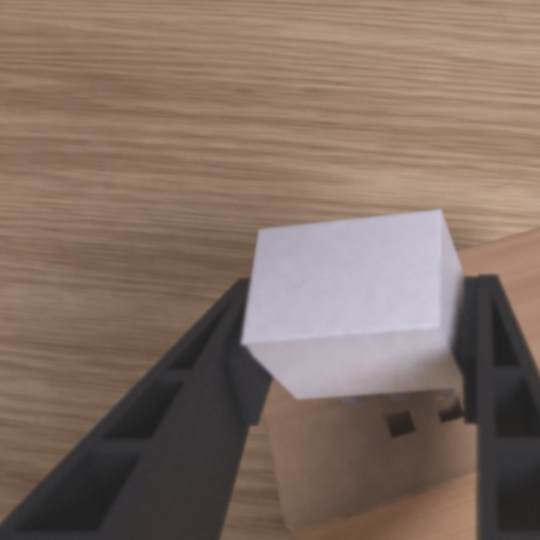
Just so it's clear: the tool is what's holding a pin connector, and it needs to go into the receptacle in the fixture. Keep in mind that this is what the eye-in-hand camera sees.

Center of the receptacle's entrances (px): (441, 386)
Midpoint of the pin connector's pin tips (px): (401, 370)
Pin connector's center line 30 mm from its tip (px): (343, 275)
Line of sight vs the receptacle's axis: 28 degrees
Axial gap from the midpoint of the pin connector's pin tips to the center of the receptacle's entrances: 1.9 mm
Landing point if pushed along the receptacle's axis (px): (403, 376)
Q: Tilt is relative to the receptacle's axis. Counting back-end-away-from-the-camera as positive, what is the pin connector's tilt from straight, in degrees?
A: -4 degrees
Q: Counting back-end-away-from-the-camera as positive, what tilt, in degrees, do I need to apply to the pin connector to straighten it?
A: 4 degrees
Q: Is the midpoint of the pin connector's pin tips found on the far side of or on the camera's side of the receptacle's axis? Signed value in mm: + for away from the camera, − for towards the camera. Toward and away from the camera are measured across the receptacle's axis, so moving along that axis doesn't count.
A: +3.0
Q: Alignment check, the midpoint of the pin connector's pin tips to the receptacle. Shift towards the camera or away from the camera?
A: Towards
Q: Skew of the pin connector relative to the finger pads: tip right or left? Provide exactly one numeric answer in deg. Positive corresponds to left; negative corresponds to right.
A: -8
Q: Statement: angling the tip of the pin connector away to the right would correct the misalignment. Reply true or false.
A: false
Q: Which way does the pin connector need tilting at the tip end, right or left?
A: Left
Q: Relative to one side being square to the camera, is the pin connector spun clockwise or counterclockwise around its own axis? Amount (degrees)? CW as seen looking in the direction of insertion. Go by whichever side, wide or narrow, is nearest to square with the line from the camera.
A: Clockwise, 31 degrees
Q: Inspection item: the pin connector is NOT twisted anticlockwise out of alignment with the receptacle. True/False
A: True
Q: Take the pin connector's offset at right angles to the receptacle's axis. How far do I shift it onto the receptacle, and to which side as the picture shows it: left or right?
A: 5.9 mm to the right
